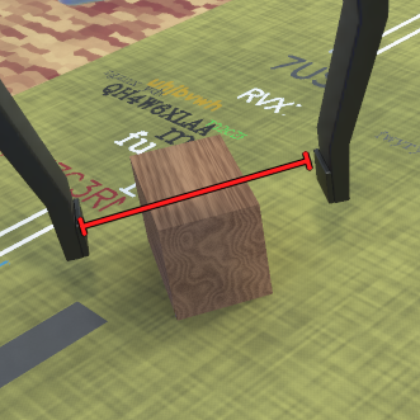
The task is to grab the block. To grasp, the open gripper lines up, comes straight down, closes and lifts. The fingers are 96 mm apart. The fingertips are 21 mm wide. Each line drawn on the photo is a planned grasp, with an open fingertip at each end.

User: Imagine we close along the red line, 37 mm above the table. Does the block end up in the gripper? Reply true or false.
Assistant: true
